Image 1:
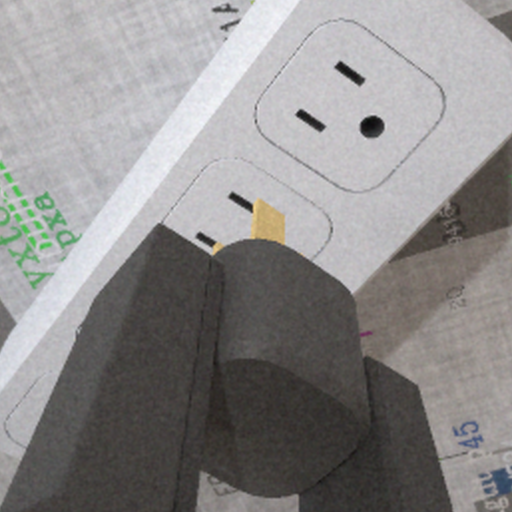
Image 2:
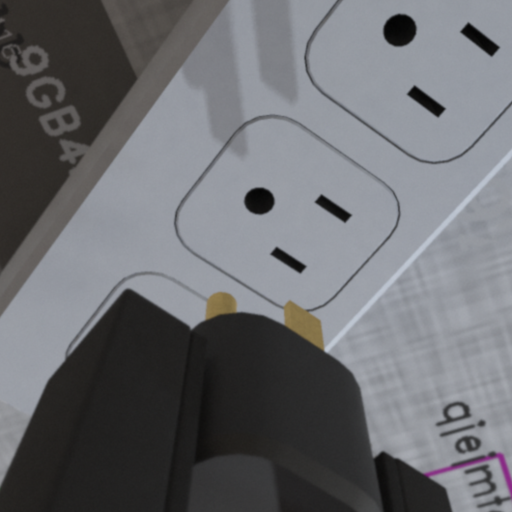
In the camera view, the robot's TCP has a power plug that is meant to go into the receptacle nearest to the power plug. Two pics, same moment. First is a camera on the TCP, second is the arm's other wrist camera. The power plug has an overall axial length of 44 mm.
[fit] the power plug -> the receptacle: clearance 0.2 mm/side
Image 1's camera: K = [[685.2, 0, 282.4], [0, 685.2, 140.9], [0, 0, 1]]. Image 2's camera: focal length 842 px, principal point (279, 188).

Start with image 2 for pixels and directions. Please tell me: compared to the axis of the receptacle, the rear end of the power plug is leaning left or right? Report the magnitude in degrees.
right, 1 degree
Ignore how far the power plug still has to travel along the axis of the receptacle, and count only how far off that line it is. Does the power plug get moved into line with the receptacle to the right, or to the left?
right
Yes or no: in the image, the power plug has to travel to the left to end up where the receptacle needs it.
No
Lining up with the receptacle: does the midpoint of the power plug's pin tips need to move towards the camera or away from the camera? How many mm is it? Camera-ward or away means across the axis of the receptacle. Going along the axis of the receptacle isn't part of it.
towards, 9.2 mm
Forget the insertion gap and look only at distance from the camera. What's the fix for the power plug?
Move it toward the camera.
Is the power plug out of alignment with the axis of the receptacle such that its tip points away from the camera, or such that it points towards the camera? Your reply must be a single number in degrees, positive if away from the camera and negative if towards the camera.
1
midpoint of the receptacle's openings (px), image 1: (244, 234)
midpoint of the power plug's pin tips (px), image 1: (270, 244)
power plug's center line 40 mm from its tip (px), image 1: (261, 409)
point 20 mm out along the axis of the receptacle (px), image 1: (240, 291)
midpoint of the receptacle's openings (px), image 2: (287, 219)
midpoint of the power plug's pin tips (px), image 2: (251, 322)
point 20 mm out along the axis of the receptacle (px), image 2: (289, 281)
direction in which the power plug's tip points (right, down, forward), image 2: [-0.03, -0.42, 0.91]
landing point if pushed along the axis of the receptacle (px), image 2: (253, 265)
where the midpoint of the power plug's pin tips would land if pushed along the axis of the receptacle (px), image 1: (270, 198)
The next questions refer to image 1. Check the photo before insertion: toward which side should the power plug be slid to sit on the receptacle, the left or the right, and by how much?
The left, 5.3 mm
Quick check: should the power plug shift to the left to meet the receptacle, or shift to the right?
It should shift to the left.
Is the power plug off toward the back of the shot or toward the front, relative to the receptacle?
Toward the front
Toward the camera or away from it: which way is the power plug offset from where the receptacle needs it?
Toward
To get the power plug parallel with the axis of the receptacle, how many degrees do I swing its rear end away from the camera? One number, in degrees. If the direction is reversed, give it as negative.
-1
